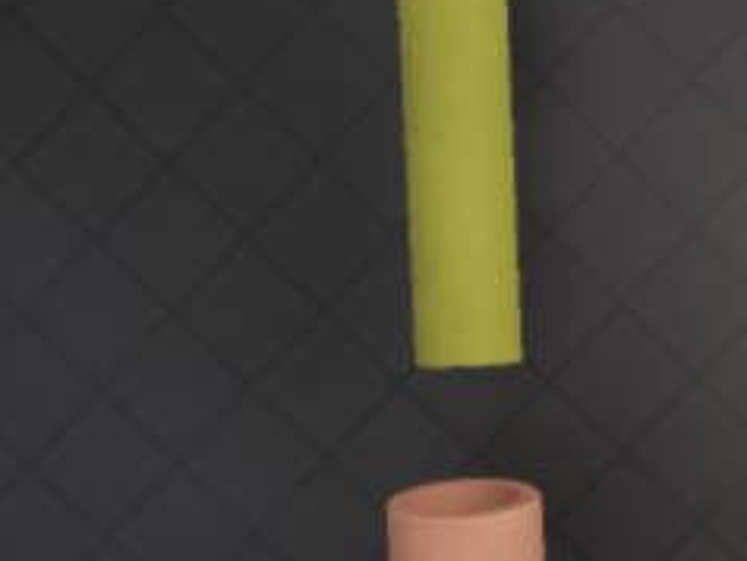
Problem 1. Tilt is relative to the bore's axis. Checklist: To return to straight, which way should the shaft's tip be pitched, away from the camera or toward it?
The tip should be pitched 5° away from the camera.

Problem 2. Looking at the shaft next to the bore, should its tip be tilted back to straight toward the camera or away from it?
Its tip should be tilted back away from the camera.

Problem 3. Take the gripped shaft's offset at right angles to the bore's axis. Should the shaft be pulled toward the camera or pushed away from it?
pulled

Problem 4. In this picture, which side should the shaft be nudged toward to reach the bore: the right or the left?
It should be nudged toward the left.
